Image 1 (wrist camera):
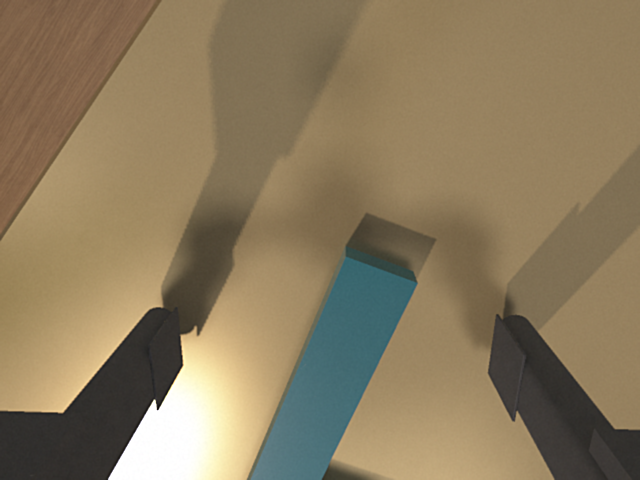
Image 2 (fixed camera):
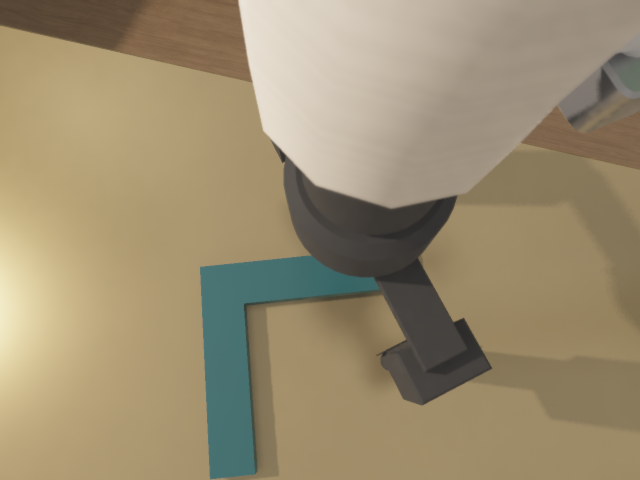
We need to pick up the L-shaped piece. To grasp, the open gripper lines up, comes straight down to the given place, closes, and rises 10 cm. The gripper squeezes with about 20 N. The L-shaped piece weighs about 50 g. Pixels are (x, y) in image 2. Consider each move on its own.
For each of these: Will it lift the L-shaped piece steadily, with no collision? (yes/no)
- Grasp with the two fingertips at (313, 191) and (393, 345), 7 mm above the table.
yes
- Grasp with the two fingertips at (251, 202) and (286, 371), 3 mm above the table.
yes
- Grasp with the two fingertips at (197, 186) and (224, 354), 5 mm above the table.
no
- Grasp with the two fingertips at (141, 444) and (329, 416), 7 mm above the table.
yes
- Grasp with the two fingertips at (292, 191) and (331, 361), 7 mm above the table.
yes
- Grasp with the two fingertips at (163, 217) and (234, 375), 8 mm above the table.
no
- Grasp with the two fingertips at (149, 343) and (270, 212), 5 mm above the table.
no
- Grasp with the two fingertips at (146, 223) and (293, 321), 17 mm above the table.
no
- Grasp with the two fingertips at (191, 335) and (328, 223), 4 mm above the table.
no
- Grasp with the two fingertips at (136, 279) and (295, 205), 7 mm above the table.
no
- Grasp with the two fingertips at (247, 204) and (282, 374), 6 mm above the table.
yes
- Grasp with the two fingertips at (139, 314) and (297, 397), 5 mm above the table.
yes
